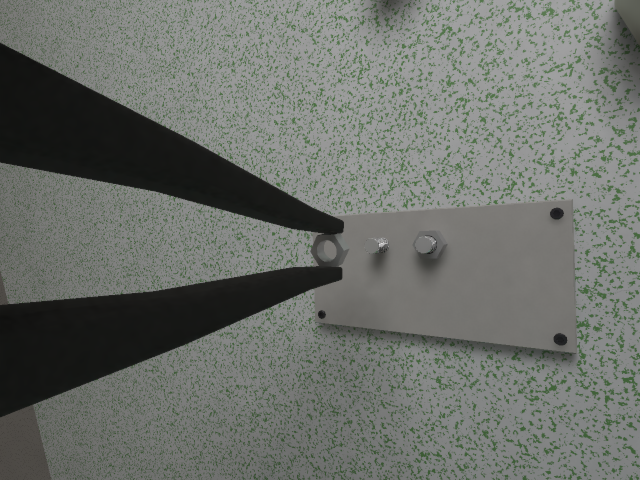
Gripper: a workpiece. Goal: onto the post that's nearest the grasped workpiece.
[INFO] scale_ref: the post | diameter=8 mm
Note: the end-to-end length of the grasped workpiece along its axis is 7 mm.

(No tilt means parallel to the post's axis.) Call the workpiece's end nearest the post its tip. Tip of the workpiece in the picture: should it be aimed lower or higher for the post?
lower

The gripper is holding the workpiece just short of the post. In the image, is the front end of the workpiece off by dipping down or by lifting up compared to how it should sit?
up

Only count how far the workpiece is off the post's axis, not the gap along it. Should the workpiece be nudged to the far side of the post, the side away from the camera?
No

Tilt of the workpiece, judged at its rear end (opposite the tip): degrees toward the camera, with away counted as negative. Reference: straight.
8°
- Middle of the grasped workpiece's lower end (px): (333, 248)
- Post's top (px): (371, 245)
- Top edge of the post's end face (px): (370, 238)
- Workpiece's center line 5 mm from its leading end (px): (328, 250)
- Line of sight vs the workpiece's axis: 24°
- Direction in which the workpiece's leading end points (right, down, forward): [0.42, -0.11, 0.90]
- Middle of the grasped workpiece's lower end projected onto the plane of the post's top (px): (368, 246)
